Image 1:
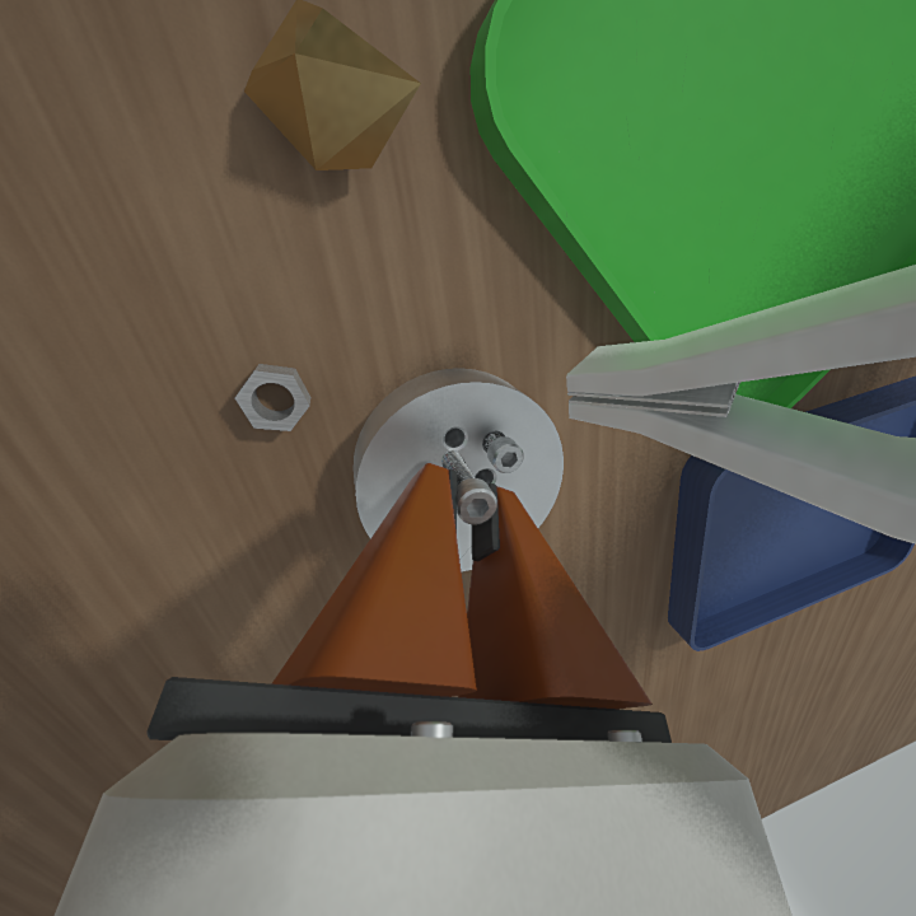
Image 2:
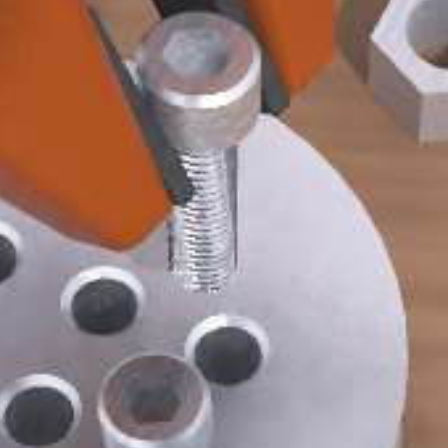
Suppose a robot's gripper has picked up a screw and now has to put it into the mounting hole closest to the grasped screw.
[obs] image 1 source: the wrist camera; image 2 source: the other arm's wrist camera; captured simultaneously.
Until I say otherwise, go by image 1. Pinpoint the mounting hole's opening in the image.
(455, 439)
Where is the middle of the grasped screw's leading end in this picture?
(451, 459)
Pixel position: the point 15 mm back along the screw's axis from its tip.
(464, 483)
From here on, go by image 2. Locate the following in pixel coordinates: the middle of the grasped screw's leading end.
(203, 267)
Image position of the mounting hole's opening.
(227, 351)
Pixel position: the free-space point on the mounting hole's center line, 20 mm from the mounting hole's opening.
(215, 224)
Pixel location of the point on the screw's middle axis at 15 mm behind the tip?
(200, 158)
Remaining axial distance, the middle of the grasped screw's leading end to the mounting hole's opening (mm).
8.1 mm
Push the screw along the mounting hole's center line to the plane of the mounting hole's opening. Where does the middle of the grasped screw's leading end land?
(208, 316)
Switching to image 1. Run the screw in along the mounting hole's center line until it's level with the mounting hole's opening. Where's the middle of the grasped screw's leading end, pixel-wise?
(444, 448)
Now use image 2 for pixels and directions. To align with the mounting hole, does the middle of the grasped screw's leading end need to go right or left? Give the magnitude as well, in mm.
right, 1.4 mm
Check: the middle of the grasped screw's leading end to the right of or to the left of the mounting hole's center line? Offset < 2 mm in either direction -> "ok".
ok
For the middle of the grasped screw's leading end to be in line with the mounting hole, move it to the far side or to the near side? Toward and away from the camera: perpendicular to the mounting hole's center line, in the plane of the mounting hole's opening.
near side
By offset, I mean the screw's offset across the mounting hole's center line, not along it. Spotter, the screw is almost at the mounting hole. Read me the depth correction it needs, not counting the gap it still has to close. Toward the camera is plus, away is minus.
+3.9 mm
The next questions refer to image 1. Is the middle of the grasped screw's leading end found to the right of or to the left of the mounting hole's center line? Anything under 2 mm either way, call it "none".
left
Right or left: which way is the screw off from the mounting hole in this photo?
It's off to the left.
